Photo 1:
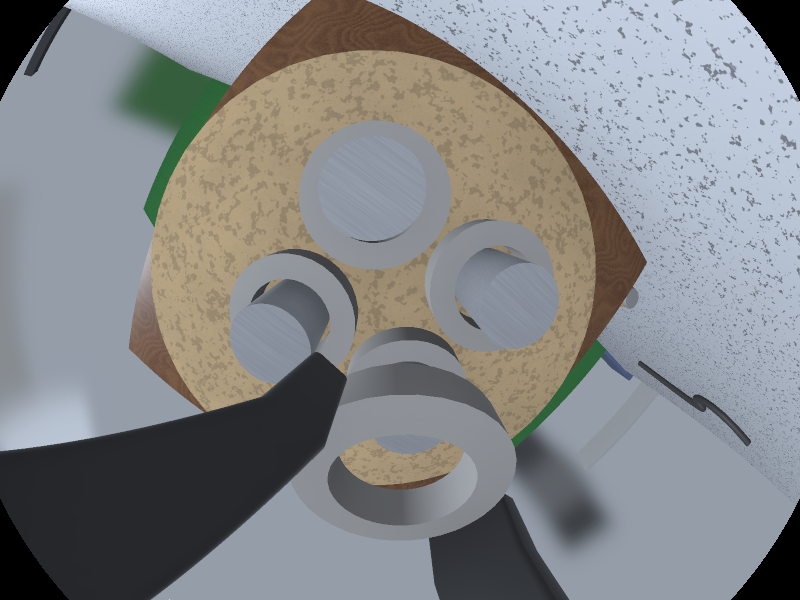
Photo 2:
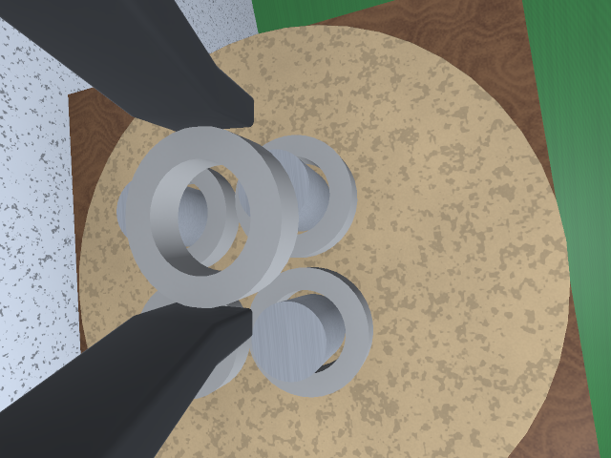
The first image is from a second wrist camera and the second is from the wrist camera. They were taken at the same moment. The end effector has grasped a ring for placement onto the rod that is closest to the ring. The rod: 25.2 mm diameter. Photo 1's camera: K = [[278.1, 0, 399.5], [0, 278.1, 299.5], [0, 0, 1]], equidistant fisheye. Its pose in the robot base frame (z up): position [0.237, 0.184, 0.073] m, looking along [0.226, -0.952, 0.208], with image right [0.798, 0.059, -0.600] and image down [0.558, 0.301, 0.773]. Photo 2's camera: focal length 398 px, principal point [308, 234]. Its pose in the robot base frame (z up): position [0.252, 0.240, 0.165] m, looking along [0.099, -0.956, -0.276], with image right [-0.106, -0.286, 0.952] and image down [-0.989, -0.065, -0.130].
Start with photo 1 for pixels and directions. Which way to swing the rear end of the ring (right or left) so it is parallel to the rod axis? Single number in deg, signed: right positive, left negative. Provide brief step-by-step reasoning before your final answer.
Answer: Leading end at [401, 450]
10 mm back along its center line: [402, 482]
If it were straight, that would be at [404, 485]
The difference has a component of 1.6 px left
At about 4.94 px/mm, that's 1.6 / 4.94 = 0.3 mm
Its rear end leans asin(0.3 / 10) = 2° that way, so its leading end points right
=> +2
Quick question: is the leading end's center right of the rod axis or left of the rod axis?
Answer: left
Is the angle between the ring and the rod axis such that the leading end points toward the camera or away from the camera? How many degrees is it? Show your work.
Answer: If it were straight, the ring would be seen about 49° from end-on
It's seen about 43° from end-on
Its rear end leans 49 - 43 = 6° toward the camera, so its leading end points away from the camera
=> away, 6°
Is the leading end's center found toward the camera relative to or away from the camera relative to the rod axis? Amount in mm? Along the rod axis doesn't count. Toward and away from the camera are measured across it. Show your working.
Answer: Photo 1: leading end at [401, 450], rod at [411, 428]
Photo 2: leading end at [222, 218], rod at [272, 186]
Let g be the gap along the axis, d the offset away from photo 1's camera, and s the offset to the right in photo 1
s ≈ -3.2 mm
In photo 1 it looks 4.9 mm out along the axis: 0.7 g + 0.71 d + 0.02 s = 4.9
In photo 2 it looks 14.0 mm across the axis (down is positive): -0.97 d - 0.26 s = 14.0
Solving: g = 20.9 mm, d = -13.6 mm
=> toward, 13.6 mm
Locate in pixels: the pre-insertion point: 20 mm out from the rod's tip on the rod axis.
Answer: [417, 478]
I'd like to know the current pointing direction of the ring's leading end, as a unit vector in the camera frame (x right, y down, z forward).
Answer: [-0.02, -0.21, 0.98]
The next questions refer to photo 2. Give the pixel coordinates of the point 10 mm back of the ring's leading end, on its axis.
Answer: [201, 217]
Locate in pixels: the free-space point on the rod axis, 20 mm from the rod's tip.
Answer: [246, 174]
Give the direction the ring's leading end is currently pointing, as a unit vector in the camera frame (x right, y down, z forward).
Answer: [0.32, -0.03, 0.95]
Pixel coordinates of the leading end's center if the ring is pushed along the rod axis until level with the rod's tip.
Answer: [253, 224]
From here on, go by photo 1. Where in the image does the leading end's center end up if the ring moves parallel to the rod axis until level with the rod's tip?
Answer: [396, 397]
